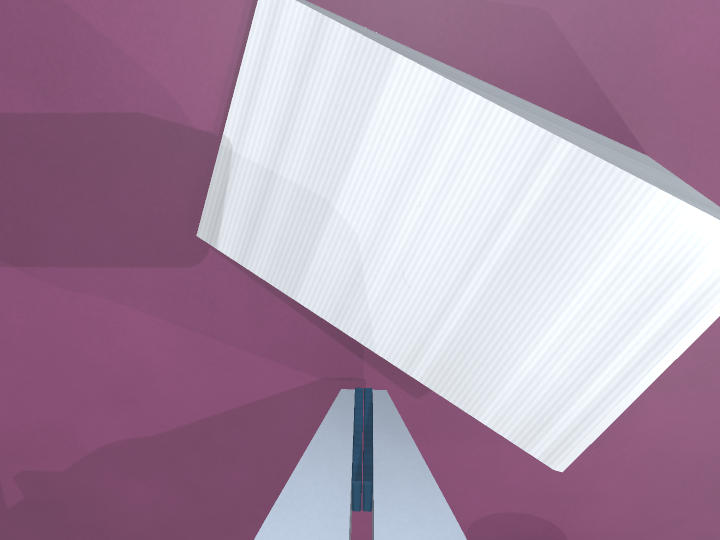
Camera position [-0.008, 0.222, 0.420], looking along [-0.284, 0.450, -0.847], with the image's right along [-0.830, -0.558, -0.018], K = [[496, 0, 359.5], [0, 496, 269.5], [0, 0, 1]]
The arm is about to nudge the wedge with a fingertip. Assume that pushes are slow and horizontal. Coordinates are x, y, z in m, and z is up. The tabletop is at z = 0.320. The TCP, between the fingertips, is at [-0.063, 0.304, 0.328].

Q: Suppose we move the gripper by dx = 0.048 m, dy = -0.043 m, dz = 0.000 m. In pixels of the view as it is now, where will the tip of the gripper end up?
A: [282, 177]

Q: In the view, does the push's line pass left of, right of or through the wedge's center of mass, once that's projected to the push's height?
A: Left of it

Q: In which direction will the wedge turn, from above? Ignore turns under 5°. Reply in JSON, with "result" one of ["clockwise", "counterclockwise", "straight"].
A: {"result": "clockwise"}
